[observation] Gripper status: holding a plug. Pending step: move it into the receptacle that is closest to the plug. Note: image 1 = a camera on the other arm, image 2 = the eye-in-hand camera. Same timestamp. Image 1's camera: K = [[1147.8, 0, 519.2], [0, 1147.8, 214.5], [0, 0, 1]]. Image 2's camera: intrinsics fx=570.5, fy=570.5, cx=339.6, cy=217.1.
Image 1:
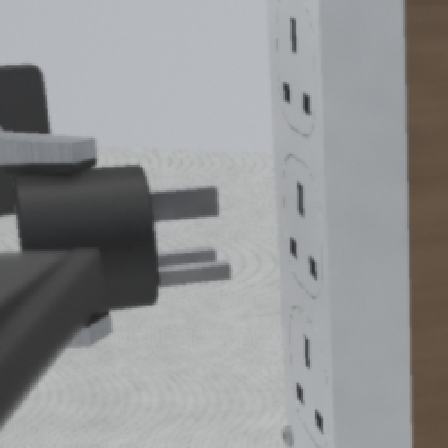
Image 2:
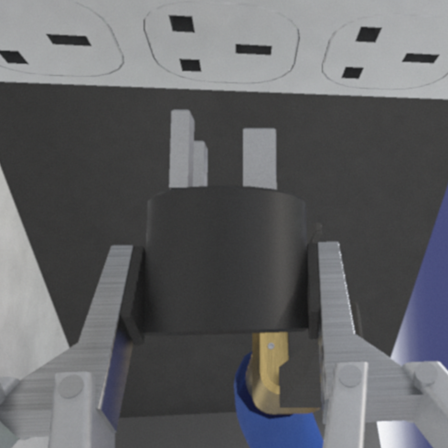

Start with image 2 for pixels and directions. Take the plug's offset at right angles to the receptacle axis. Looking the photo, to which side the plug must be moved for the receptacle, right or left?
Left
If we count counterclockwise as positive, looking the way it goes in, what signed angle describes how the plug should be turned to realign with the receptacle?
-5°
